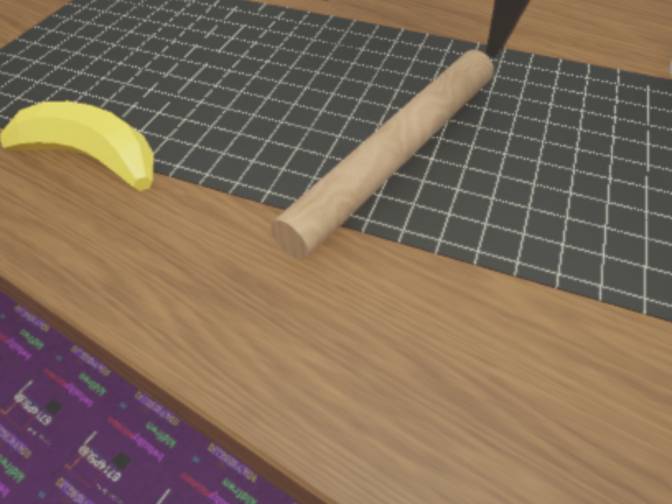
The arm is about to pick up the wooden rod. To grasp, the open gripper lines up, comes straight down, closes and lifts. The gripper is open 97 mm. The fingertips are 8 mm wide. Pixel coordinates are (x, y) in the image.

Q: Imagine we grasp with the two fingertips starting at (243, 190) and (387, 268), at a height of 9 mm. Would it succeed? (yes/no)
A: yes
